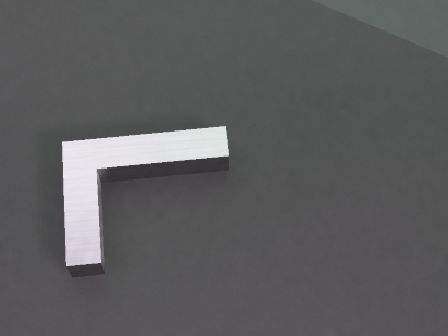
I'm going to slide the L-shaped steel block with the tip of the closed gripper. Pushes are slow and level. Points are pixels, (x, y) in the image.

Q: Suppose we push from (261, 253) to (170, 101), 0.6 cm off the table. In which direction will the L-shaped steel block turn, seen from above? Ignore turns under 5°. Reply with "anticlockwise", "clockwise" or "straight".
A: anticlockwise
